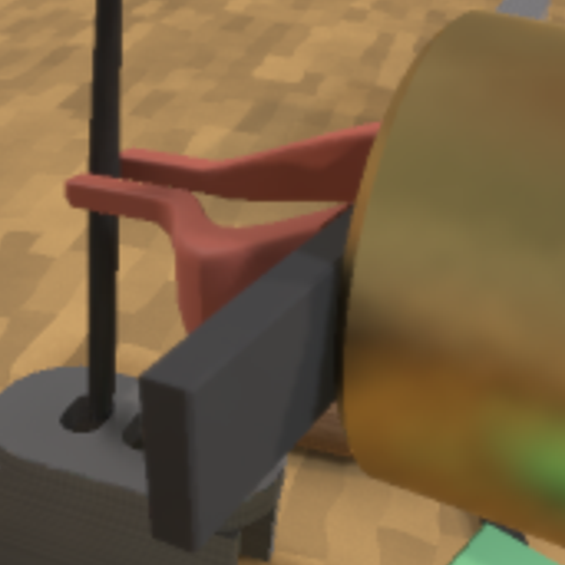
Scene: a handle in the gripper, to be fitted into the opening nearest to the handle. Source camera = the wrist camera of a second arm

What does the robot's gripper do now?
Turn the handle 16.0° clockwise, as seen from its back end. Shift the handle 2.5 mm left. Then push it straight in.

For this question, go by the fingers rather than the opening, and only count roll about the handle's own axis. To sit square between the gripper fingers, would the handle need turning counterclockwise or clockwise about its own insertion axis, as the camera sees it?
Clockwise
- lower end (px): x=101, y=412

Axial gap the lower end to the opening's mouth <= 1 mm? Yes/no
yes
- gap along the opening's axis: 0.6 mm
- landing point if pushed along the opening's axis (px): x=101, y=415
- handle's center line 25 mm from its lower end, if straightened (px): x=98, y=300
